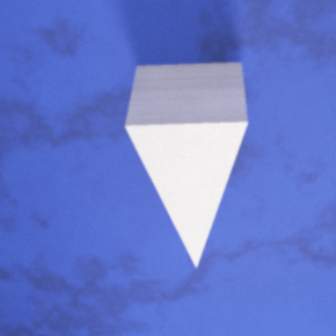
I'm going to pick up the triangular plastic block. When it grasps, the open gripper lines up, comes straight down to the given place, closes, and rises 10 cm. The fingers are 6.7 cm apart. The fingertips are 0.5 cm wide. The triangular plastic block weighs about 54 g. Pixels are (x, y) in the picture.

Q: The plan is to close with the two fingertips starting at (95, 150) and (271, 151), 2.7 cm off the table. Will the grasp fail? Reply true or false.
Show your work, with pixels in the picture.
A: Way in: clear.
The fingers overlap it by 1.7 cm from their tips.
Width at the pads: 2.9 cm
Once gripped, the pads press on it about 15° from head-on.
Weight: about 54 g
Center of mass: (191, 146), 0.1 cm horizontally from the middle of where it's gripped
The pads can hold that.
Answer: false
